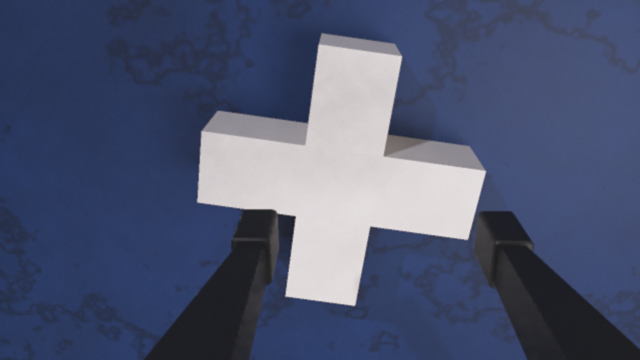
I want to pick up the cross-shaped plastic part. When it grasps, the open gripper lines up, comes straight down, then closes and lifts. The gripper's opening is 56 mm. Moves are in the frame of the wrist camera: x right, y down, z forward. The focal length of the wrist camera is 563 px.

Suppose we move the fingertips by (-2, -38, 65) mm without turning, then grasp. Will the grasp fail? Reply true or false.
true
